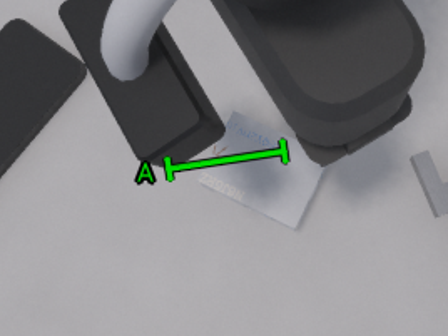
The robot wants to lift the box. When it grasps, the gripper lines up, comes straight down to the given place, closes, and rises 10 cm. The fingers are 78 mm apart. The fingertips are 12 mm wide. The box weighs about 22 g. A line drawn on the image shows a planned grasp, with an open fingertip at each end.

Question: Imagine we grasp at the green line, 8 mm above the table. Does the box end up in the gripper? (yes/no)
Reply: no
